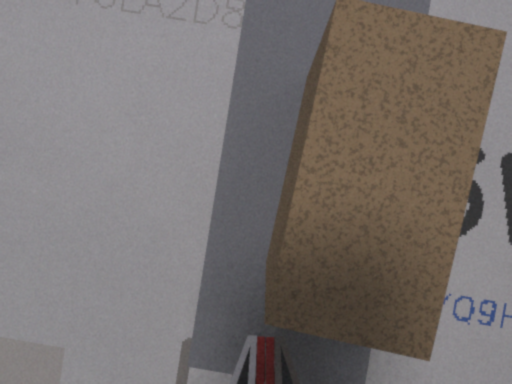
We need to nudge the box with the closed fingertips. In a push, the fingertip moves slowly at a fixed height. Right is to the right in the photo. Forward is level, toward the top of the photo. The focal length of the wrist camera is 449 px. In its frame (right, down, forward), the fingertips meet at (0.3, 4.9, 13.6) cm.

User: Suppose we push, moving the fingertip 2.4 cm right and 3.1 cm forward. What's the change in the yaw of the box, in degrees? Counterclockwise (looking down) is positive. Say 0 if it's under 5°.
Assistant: 14

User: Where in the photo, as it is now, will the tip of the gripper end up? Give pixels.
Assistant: (346, 249)

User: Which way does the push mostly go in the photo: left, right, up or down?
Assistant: up

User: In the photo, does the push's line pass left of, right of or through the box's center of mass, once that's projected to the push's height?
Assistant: Right of it
